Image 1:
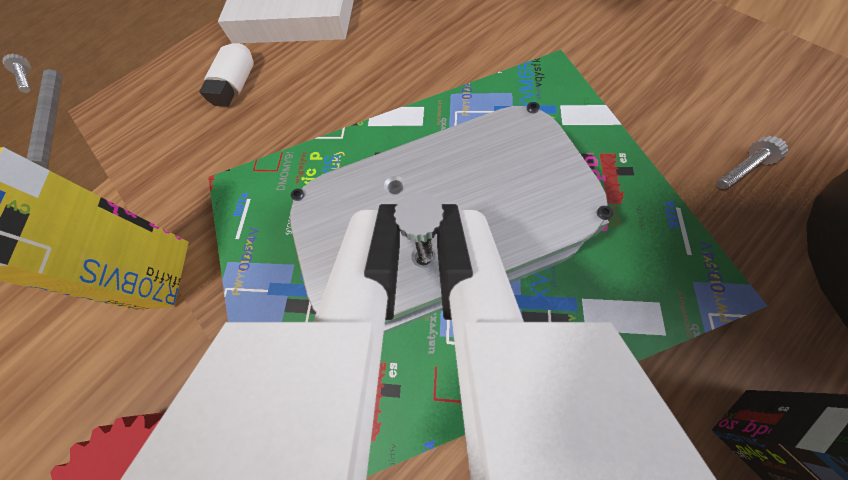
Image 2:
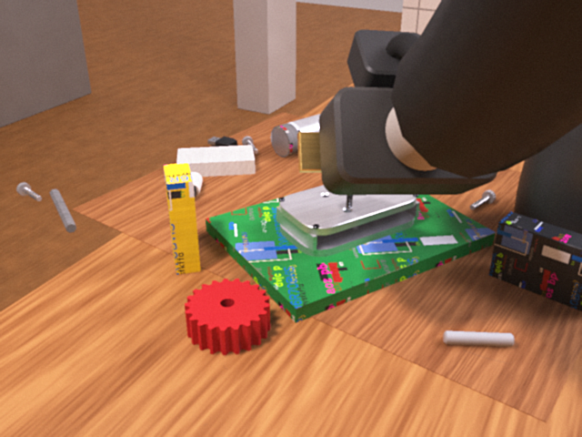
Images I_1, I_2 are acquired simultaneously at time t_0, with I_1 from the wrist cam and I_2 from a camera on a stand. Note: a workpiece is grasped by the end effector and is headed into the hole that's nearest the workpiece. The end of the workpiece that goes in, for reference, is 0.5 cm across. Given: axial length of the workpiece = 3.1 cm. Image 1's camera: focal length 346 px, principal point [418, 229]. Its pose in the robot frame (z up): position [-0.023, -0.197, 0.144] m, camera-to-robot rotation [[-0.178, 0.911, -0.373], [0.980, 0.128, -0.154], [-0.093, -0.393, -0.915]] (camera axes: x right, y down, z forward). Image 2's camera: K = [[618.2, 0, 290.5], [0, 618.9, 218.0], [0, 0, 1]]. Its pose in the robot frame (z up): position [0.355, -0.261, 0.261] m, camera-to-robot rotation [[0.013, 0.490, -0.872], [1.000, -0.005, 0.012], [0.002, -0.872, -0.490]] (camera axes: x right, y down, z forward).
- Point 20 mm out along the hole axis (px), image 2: [348, 186]
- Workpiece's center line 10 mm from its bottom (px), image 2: [349, 195]
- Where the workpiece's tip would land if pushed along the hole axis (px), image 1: [426, 257]
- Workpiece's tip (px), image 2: [349, 207]
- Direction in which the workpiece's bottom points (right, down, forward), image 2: [-0.02, 0.88, 0.48]
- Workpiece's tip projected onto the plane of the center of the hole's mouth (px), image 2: [348, 210]
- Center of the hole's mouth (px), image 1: [423, 255]

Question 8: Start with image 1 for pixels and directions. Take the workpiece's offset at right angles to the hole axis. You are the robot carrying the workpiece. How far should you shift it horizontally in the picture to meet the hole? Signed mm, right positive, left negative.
-0.8 mm

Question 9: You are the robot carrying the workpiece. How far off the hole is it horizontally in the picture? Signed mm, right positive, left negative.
+0.8 mm
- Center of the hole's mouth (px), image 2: [347, 210]
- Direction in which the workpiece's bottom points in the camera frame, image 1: [0.08, 0.41, 0.91]
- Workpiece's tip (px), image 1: [425, 255]
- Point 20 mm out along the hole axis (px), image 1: [417, 232]

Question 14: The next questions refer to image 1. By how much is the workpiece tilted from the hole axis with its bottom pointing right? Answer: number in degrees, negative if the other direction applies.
-1

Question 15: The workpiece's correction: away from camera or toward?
Away from the camera.

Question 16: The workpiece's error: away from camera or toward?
Toward the camera.
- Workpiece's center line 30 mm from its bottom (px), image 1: [418, 213]

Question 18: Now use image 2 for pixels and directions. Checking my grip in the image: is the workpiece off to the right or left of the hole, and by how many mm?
Right, 1.1 mm

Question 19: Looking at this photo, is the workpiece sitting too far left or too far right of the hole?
It's sitting too far right.
